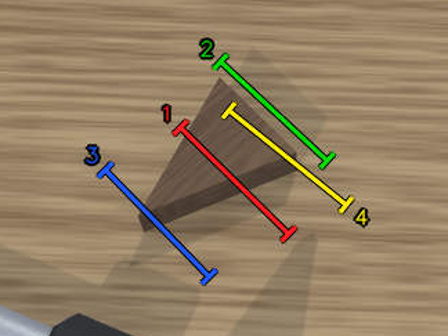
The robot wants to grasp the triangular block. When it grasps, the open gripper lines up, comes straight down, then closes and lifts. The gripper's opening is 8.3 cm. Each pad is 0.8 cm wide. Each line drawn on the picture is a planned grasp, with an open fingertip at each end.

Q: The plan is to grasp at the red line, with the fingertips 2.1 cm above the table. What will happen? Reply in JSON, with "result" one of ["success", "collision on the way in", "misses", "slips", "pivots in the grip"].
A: {"result": "success"}
